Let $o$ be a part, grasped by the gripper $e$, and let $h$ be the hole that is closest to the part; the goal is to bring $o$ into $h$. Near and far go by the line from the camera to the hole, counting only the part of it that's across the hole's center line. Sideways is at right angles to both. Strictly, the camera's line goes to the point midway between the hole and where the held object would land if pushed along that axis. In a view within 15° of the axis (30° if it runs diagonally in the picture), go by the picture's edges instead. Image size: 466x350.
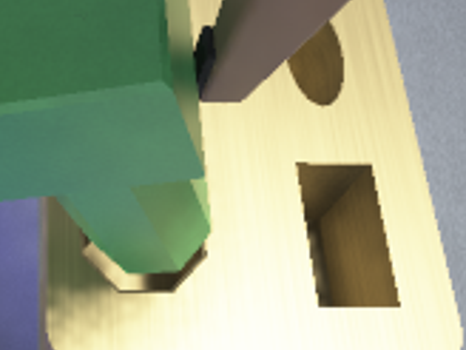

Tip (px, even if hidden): [151, 215]
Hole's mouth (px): [142, 230]
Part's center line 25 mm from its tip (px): [127, 175]
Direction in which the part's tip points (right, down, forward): [0.29, 0.50, 0.82]
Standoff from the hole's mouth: 16.1 mm
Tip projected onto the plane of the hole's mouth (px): [142, 237]

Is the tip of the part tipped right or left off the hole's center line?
Right

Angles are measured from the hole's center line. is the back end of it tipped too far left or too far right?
left
